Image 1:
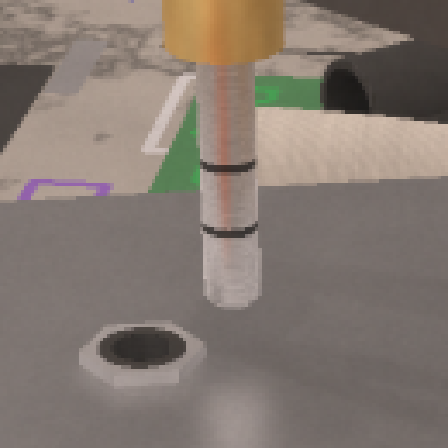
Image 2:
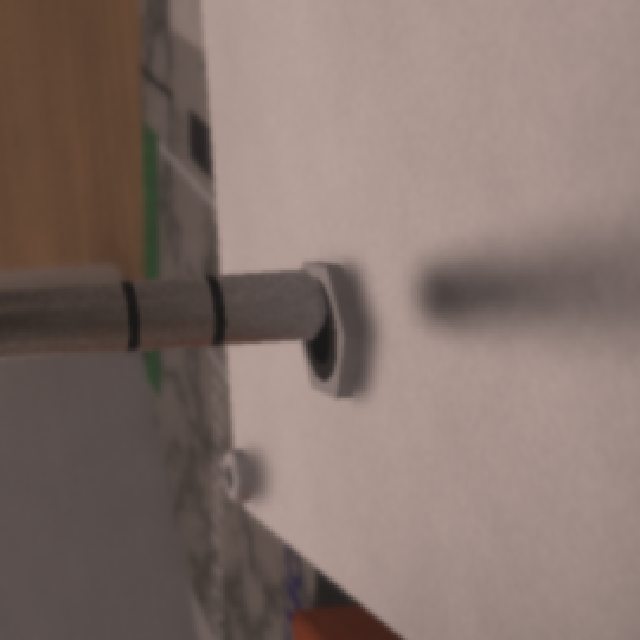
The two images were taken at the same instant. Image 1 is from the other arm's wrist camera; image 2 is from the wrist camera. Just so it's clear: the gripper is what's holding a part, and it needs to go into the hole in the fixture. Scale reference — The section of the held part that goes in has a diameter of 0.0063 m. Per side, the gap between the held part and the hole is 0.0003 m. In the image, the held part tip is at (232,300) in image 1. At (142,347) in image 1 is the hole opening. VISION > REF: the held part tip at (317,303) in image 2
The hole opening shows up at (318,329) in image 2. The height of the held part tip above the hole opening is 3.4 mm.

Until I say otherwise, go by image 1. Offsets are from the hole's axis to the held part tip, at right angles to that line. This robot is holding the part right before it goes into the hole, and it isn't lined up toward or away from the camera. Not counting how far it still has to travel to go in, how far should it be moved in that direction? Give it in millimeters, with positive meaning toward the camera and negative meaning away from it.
+4.4 mm
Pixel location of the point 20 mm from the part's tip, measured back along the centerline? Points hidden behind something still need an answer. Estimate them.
(227,132)
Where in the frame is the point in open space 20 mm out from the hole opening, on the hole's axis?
(133,180)
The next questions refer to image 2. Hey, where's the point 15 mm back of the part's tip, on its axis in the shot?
(149,314)
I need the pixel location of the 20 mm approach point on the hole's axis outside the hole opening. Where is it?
(111,343)
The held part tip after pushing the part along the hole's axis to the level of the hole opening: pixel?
(355,301)
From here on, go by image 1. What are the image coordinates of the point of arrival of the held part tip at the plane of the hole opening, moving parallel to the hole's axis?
(233,327)
